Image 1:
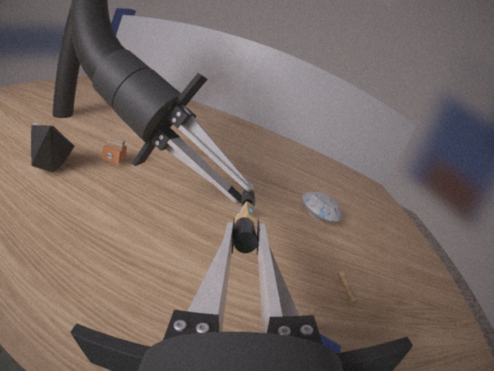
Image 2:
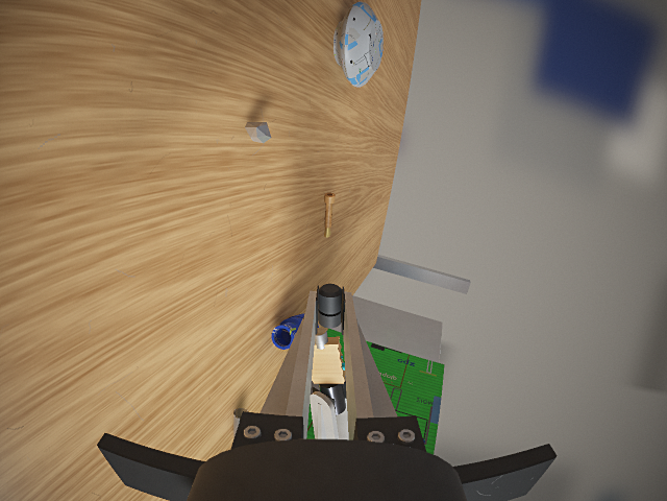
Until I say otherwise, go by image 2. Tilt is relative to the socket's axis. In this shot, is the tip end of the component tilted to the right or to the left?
It's tilted to the left.
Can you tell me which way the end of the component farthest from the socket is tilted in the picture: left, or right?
Right
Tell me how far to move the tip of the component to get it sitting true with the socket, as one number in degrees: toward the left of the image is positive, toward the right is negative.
-9°
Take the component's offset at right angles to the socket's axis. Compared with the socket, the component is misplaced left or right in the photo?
Left
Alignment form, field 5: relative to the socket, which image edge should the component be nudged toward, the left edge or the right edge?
Right edge
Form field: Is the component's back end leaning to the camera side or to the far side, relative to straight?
The back end leans 5° to the camera side.
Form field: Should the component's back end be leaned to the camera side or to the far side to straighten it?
The back end should be leaned 5° to the far side.
